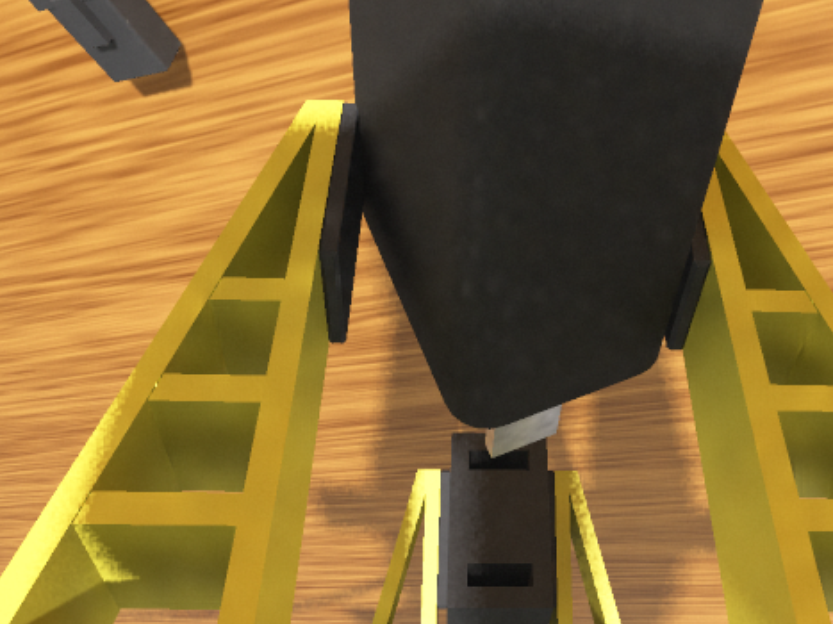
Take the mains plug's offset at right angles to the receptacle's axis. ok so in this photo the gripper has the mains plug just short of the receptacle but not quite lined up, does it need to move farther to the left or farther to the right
farther to the right

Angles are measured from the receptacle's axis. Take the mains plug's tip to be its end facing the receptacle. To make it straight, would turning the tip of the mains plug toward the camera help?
No

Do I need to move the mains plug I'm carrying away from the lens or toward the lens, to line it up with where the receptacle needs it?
I need to move it toward the lens.

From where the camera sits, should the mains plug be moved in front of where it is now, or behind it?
in front

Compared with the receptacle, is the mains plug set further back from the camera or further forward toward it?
Further back

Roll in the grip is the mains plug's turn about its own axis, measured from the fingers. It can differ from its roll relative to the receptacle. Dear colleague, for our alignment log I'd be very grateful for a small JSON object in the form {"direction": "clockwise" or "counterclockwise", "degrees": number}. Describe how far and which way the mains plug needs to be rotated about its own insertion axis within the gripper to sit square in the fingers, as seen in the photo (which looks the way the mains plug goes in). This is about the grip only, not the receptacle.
{"direction": "clockwise", "degrees": 23}

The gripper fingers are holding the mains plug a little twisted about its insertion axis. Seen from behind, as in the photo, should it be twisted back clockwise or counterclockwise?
Clockwise

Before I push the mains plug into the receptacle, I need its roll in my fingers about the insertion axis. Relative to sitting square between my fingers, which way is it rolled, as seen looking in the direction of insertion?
Counterclockwise

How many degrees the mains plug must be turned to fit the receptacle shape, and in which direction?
23° clockwise

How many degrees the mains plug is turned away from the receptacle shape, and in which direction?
23° counterclockwise
